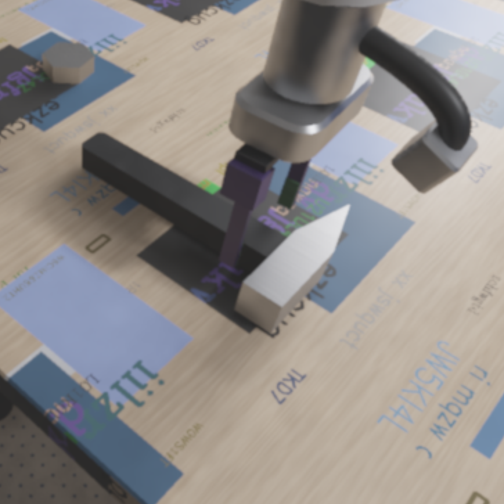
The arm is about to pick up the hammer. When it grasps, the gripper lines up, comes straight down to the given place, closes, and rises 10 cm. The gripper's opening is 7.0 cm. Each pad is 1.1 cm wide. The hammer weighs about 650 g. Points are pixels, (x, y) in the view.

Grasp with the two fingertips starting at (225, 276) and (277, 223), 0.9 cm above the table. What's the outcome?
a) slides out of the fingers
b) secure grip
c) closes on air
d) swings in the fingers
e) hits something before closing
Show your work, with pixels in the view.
Way in: clear.
The fingers overlap it by 1.3 cm from their tips.
Width at the pads: 2.6 cm
Once gripped, the pads press on it head-on.
Weight: about 650 g
Center of mass: (281, 262), 2.4 cm horizontally from the middle of where it's gripped
The pads can hold that.
Answer: b
